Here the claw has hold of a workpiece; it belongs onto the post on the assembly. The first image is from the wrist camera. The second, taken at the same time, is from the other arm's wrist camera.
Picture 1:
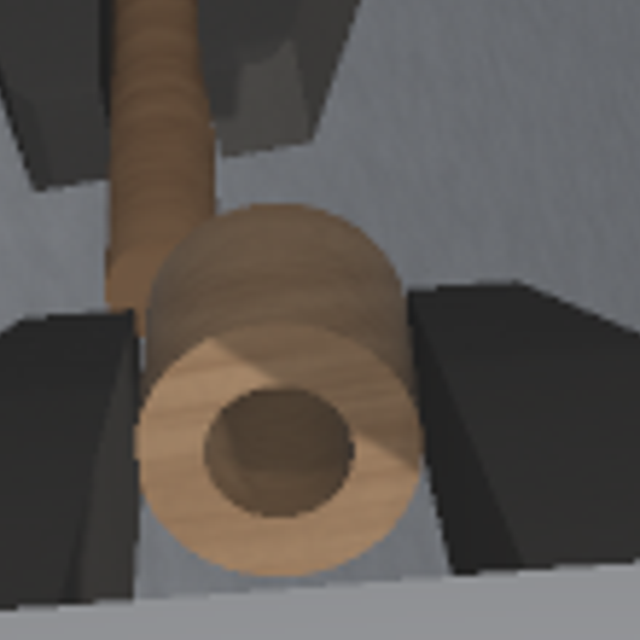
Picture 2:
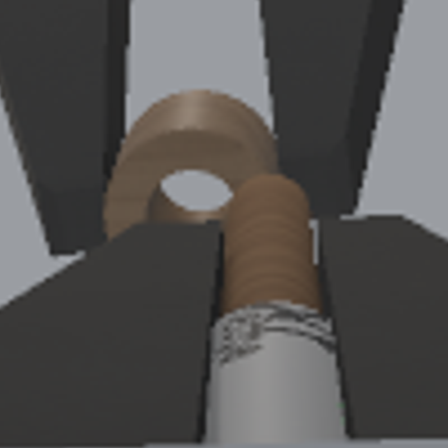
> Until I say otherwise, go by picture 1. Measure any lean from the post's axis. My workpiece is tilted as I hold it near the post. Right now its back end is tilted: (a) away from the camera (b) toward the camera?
b
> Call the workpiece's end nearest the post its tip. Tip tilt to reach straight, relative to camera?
3.9° toward the camera.
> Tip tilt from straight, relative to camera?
3.9° away from the camera.
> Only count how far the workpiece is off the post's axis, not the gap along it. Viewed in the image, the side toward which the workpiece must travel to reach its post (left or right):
Left
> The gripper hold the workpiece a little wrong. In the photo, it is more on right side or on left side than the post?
Right side
